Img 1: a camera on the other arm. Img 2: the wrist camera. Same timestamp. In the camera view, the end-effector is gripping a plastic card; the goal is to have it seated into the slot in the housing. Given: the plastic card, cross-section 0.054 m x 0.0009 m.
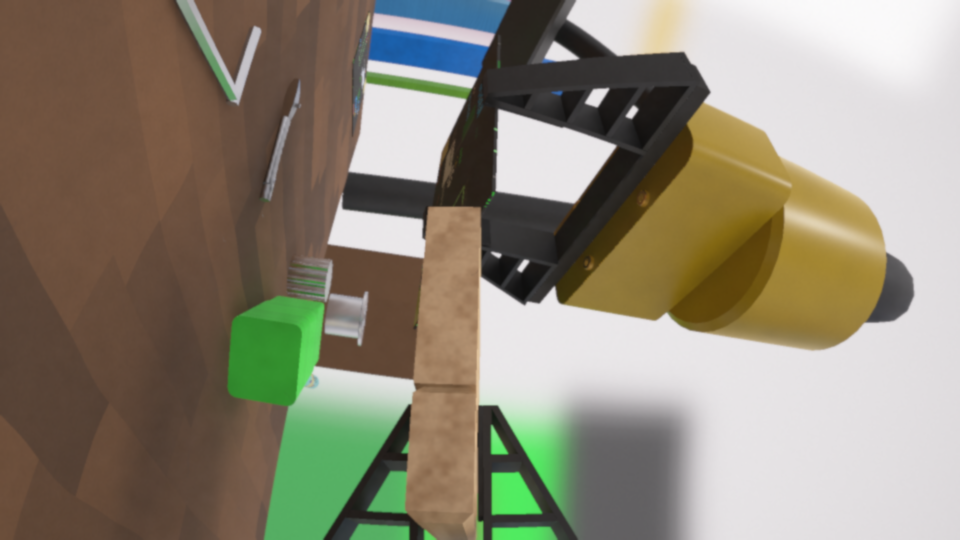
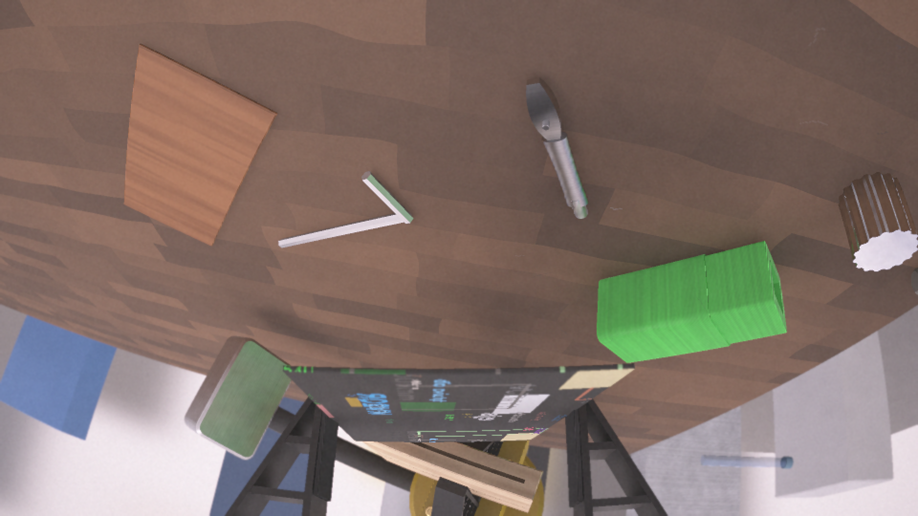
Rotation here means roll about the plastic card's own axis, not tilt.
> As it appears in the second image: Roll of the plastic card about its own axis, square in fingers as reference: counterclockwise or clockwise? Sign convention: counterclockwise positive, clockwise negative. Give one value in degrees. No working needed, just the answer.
2
